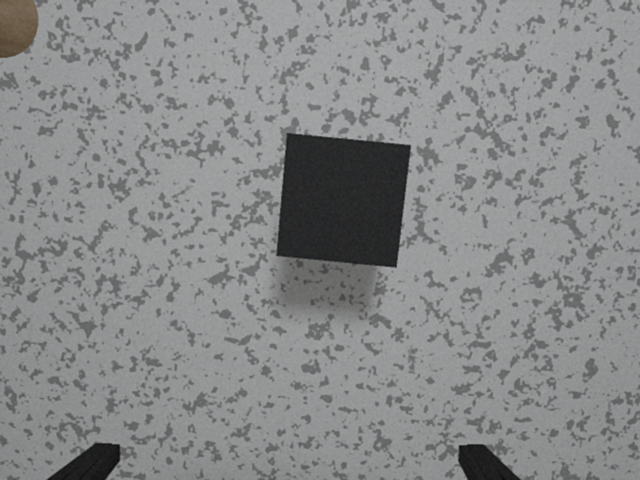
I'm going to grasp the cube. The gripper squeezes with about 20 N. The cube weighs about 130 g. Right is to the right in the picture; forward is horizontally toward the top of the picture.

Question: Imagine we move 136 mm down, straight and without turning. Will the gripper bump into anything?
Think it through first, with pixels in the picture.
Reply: Path of the gripper's tip: (288, 452) to (308, 312)
Height above the table: 124 mm to -12 mm
After 124 mm, a finger hits the table at (223, 322).
Answer: Yes

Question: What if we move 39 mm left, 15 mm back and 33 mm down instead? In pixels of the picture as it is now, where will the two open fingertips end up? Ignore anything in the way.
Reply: (60, 434) and (317, 435)

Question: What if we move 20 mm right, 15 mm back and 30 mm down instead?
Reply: (221, 439) and (485, 440)
